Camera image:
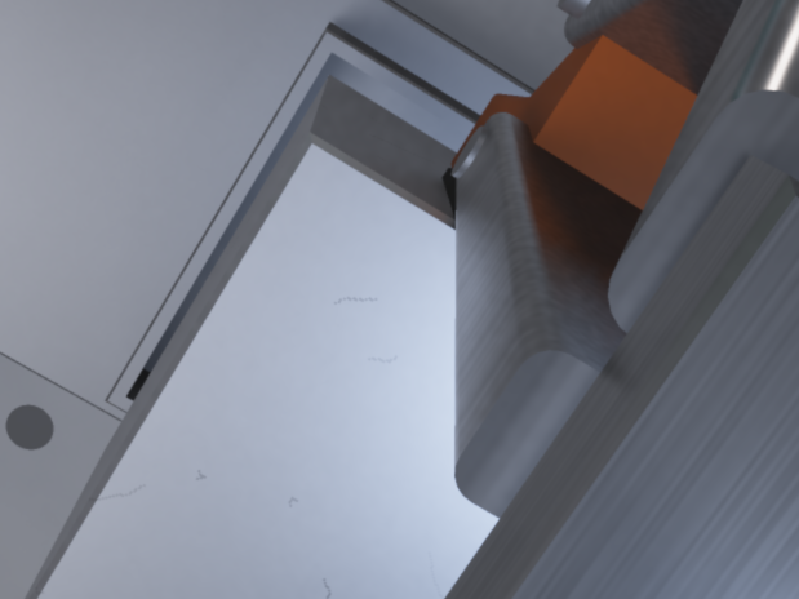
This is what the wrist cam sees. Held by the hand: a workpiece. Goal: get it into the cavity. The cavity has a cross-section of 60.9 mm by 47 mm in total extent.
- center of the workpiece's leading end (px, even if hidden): [360, 353]
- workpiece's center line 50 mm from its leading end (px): [357, 506]
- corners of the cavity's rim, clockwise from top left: [331, 51], [605, 221], [388, 544], [125, 396]
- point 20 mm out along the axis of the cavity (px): [360, 349]
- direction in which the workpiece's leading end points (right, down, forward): [0.00, -0.25, 0.97]
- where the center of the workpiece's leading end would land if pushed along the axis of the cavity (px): [361, 311]
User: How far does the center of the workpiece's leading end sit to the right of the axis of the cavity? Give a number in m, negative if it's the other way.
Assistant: 0.000
